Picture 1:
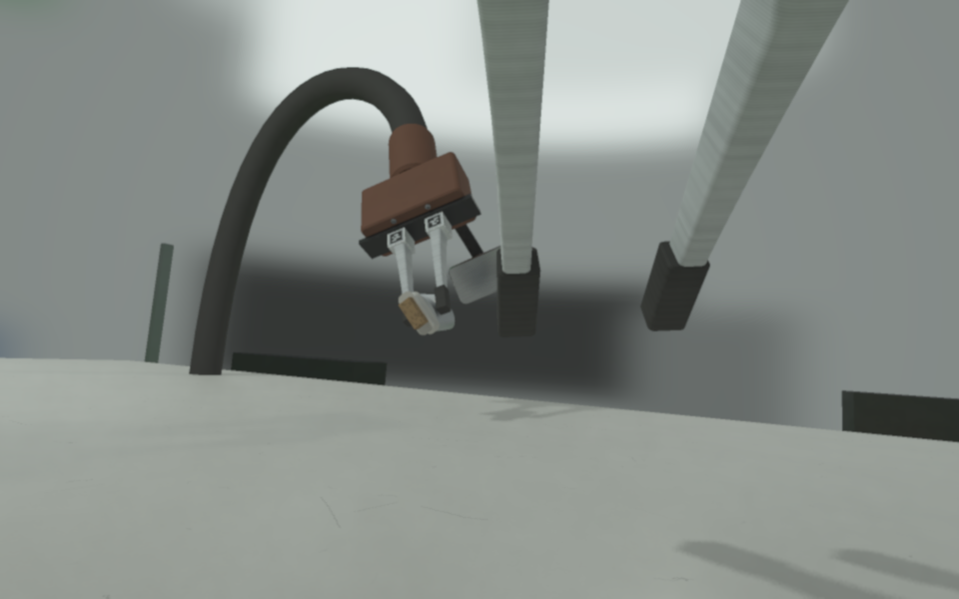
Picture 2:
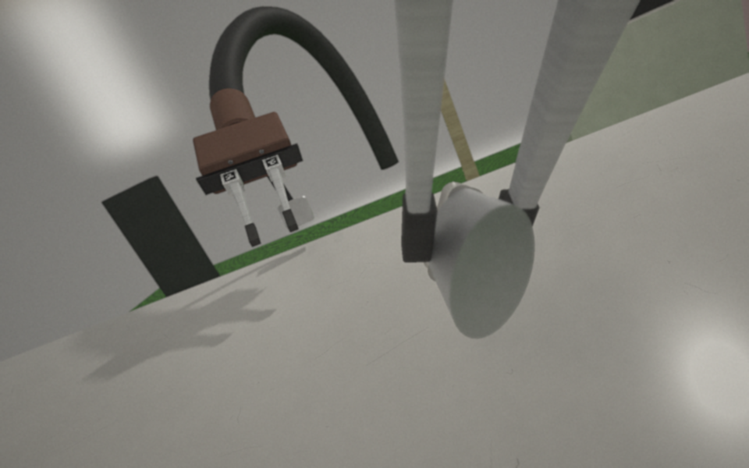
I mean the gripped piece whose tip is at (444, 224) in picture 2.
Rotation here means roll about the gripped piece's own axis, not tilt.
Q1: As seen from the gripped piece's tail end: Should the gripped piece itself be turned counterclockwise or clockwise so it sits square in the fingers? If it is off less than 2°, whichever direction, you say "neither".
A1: Counterclockwise
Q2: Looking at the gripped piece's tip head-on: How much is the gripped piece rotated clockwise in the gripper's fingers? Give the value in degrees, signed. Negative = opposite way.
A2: -16.0
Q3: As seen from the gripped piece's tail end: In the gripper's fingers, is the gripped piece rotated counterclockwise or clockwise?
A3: Clockwise
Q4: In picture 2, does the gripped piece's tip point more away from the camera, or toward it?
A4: Away
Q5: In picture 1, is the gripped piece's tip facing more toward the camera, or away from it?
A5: Toward
